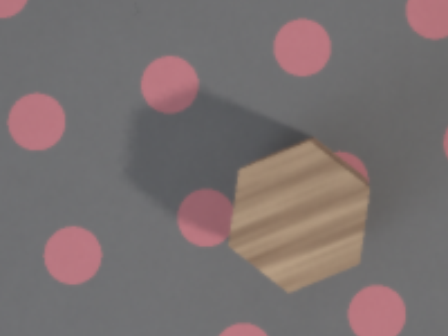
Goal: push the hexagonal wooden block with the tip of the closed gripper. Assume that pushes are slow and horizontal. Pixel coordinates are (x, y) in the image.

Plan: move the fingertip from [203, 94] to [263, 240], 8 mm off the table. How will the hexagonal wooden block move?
It slides, and turns counterclockwise by about 45° (seen from above).
